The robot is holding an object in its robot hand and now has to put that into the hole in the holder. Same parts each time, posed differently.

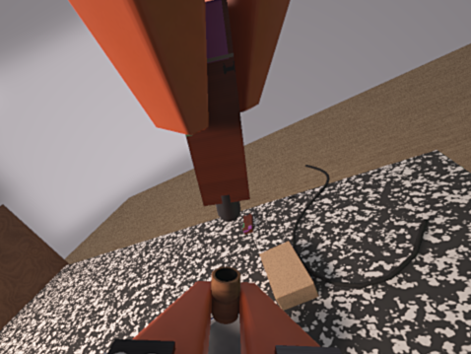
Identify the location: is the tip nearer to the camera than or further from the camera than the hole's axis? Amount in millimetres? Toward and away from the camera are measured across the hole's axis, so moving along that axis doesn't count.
Nearer, 0.9 mm

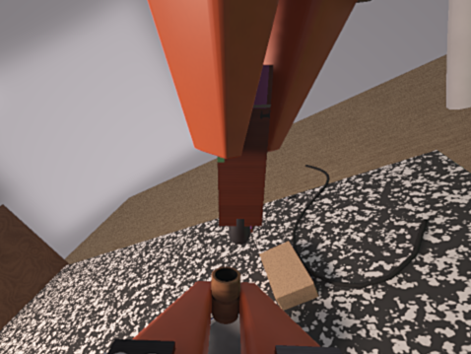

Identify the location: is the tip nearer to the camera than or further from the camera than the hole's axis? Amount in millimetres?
Further, 1.6 mm

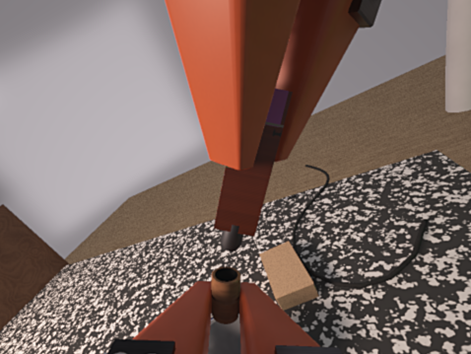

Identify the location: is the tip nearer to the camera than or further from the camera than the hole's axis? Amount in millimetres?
Further, 1.5 mm

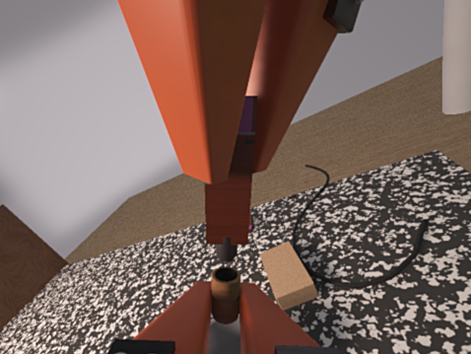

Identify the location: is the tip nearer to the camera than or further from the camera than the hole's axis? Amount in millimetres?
0.0 mm

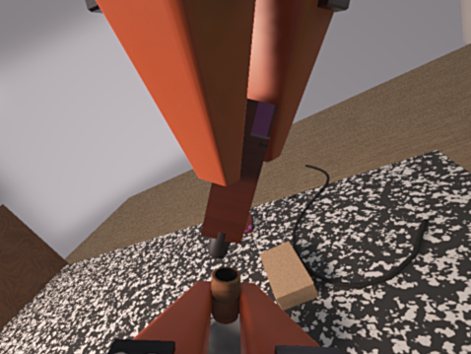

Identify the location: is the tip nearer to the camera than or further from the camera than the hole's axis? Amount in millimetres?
Further, 0.8 mm
